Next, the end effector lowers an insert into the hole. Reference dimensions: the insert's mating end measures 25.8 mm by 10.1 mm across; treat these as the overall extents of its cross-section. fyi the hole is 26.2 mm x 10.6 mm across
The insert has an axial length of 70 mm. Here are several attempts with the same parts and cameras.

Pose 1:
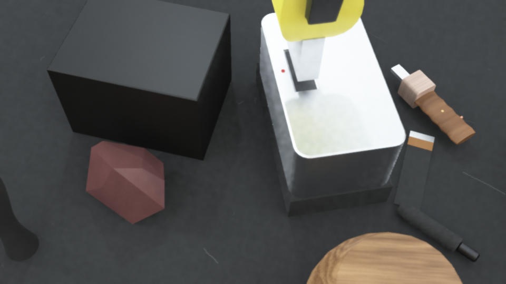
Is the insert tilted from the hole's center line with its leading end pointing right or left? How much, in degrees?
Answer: 0°

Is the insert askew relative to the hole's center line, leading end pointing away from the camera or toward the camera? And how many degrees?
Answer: 0°

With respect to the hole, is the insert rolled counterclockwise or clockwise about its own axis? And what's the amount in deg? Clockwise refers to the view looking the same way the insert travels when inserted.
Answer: 0°
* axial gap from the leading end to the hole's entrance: 6 mm

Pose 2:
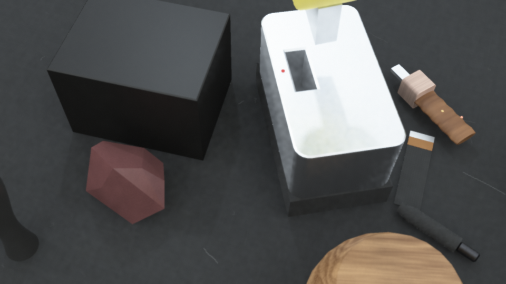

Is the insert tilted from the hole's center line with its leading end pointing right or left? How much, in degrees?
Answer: right, 2°

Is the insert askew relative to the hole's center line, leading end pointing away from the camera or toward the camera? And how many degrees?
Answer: away, 11°

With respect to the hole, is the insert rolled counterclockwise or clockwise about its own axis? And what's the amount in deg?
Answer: counterclockwise, 1°
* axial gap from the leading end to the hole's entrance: 26 mm

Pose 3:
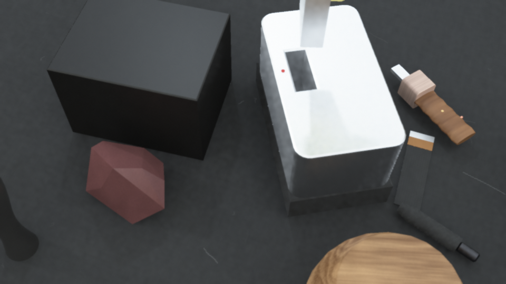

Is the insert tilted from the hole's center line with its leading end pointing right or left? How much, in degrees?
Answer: 0°

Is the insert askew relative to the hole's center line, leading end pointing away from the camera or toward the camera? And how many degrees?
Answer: 0°

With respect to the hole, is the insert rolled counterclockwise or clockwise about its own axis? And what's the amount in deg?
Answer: clockwise, 12°
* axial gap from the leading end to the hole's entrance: 29 mm

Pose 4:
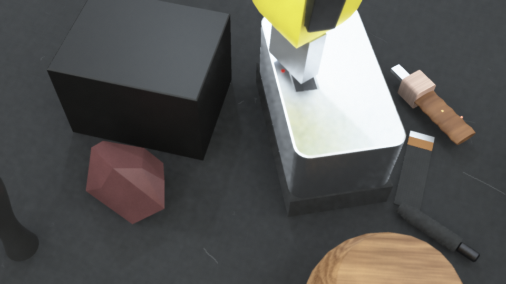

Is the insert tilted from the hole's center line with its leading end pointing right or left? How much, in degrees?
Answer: left, 2°

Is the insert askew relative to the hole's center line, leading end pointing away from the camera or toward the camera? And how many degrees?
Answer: toward, 1°

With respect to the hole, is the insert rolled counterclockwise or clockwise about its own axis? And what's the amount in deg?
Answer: counterclockwise, 27°
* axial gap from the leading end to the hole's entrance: 4 mm

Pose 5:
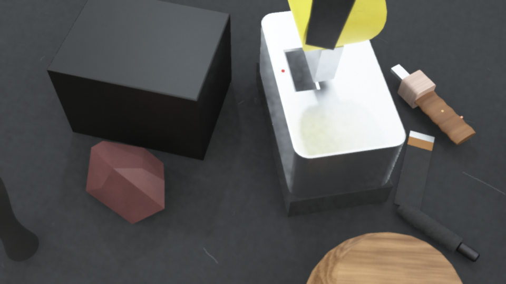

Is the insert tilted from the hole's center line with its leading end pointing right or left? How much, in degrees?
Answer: left, 3°

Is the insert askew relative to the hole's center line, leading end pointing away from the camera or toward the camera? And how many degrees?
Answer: away, 9°

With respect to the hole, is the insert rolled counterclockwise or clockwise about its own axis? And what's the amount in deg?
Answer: counterclockwise, 3°
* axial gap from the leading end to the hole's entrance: 5 mm

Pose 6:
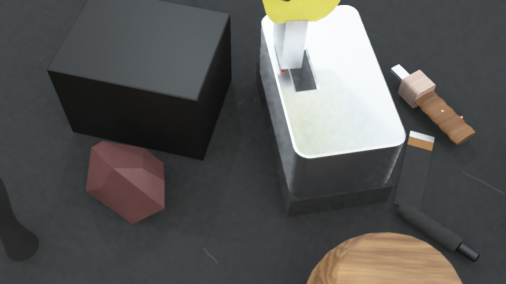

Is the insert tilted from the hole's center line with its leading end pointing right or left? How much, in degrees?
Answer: left, 1°

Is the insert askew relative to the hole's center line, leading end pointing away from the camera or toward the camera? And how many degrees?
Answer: toward, 8°

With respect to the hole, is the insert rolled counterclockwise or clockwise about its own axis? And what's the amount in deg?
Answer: clockwise, 2°
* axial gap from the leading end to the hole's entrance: 4 mm

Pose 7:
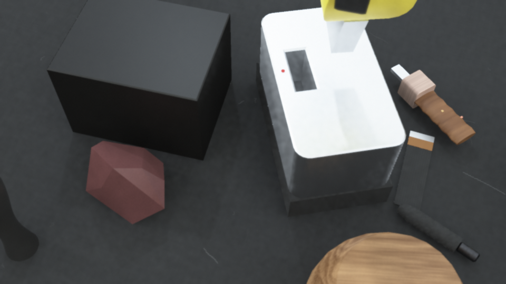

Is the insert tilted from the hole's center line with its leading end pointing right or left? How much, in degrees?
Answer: left, 6°

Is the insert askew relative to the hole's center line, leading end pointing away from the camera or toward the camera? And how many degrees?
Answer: away, 14°

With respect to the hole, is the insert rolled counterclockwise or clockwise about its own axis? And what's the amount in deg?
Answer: clockwise, 4°
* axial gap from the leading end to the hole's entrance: 26 mm

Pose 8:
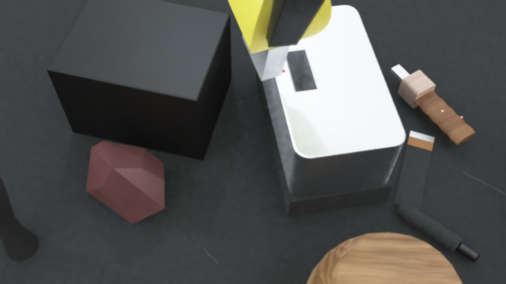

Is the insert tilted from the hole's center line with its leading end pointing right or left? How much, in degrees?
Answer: left, 6°

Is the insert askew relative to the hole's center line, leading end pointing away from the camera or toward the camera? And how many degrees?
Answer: away, 10°

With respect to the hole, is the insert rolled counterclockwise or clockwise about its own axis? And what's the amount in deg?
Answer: counterclockwise, 12°
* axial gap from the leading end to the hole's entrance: 9 mm
